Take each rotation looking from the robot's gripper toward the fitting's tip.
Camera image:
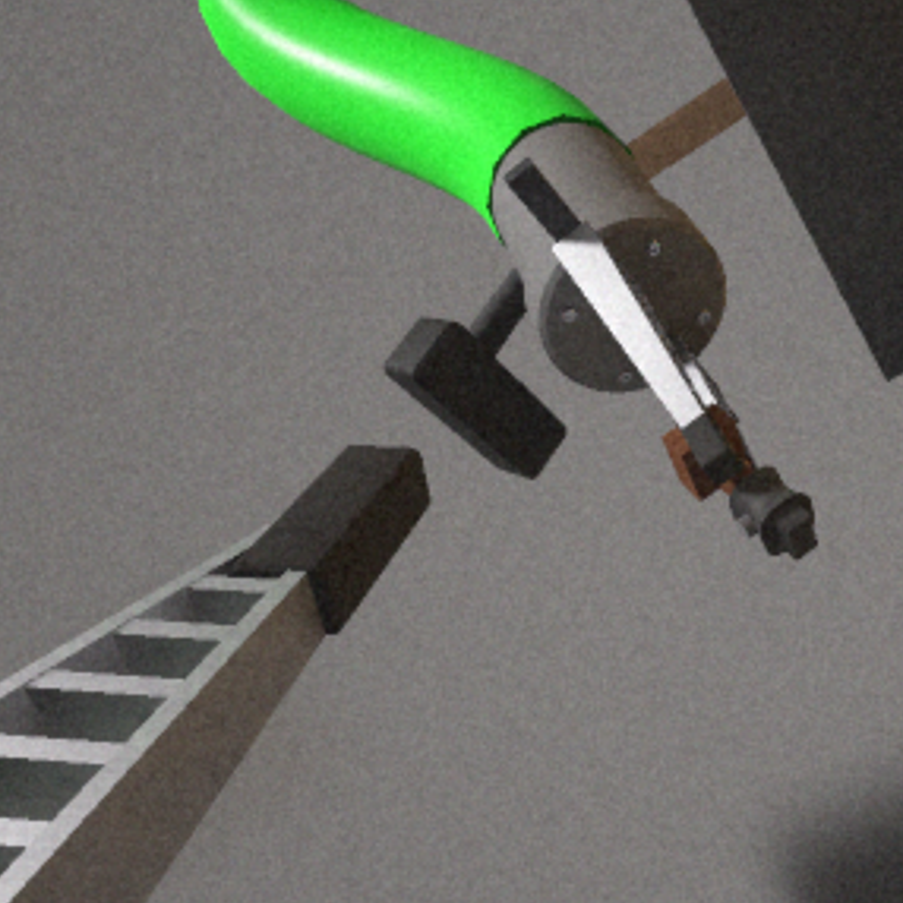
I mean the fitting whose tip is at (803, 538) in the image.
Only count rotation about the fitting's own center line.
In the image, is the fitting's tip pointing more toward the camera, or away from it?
toward

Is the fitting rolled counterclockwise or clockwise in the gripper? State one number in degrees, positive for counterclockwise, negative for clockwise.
15
